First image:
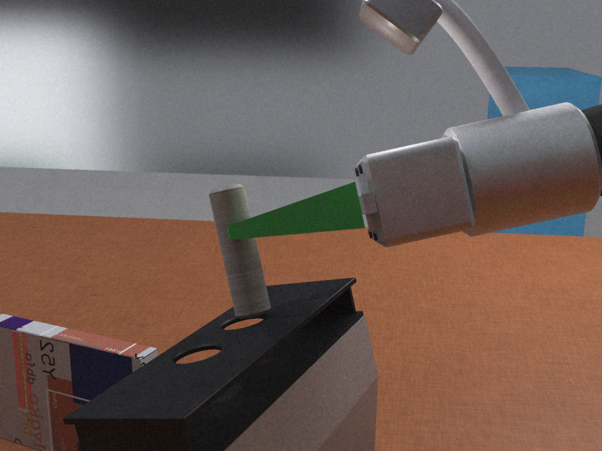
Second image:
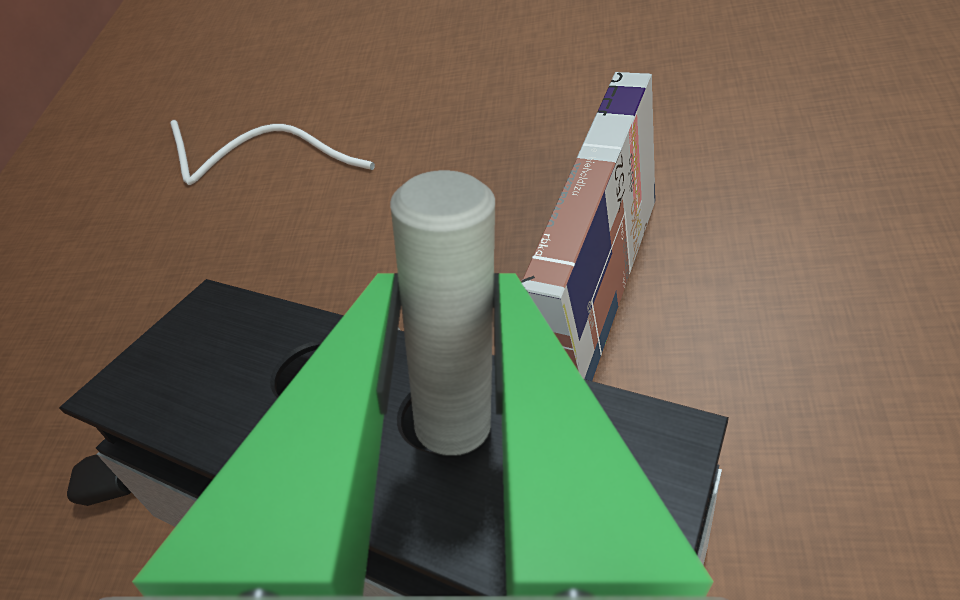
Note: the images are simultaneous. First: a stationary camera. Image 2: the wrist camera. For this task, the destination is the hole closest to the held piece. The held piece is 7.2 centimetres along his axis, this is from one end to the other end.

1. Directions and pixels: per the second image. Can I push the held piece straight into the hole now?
No. Swing the held piece's tail end 8° left, pivoting on its tip. Move the held piece 7 mm to the far side. Then push it straight in.
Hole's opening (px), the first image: (242, 321)
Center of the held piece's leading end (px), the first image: (253, 315)
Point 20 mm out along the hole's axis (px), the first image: (234, 286)
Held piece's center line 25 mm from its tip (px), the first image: (244, 270)
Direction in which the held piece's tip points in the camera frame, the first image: [0.21, 0.98, 0.02]
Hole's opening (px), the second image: (443, 412)
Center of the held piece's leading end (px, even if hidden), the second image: (452, 427)
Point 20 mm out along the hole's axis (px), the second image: (429, 362)
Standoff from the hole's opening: 1 mm
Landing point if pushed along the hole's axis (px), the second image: (453, 430)
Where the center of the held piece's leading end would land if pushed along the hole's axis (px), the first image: (254, 317)
